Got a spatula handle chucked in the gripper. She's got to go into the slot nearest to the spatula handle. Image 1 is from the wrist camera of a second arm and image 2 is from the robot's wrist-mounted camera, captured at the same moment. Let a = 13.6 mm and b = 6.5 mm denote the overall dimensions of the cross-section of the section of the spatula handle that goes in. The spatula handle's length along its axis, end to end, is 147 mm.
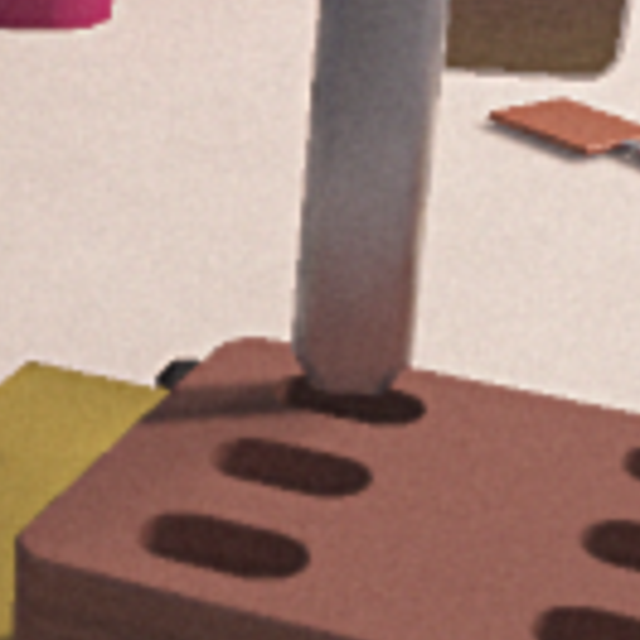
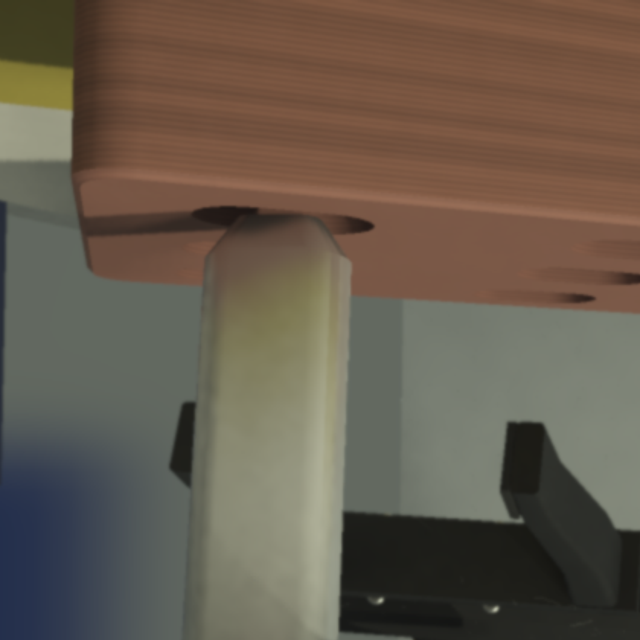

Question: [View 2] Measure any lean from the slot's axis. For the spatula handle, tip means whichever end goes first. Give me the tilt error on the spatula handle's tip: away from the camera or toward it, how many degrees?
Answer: Away from the camera, 9°
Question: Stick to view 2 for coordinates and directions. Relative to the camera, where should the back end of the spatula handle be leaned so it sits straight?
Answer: Away from the camera
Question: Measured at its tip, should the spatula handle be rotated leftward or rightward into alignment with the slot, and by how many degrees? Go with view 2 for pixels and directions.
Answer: Leftward, 2°
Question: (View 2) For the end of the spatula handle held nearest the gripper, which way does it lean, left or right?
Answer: left
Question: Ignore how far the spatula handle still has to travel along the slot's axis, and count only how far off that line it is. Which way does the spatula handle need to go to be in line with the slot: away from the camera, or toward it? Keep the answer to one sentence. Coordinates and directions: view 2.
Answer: It needs to go away from the camera.
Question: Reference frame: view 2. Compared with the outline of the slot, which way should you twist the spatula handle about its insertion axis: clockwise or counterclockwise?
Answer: Twist it clockwise.
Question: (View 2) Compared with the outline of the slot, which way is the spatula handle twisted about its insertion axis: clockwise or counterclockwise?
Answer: It's twisted counterclockwise.
